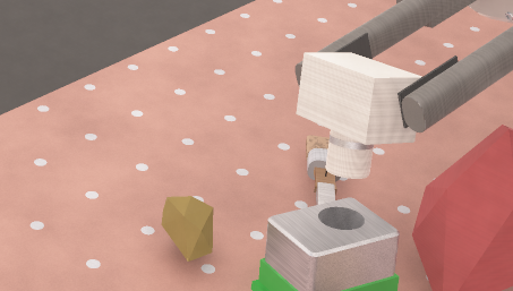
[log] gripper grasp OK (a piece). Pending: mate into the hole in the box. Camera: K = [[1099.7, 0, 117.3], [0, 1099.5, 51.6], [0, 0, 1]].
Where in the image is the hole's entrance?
[341, 218]

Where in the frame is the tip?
[347, 172]

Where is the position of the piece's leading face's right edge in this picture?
[368, 175]

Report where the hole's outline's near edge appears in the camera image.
[340, 229]

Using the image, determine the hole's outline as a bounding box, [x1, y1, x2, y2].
[318, 206, 364, 229]

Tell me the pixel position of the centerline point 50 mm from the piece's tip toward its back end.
[361, 68]

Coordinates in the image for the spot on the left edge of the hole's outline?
[318, 215]

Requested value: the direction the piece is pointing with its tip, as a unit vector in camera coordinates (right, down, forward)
[-0.09, 0.98, 0.19]

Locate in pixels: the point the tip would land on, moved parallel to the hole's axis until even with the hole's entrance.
[342, 218]

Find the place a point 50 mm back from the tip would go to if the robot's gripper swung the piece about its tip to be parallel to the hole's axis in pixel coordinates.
[357, 73]

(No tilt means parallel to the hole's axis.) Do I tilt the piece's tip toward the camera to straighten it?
No.

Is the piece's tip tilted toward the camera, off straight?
Yes.

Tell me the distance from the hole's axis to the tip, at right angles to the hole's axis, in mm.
0.5 mm
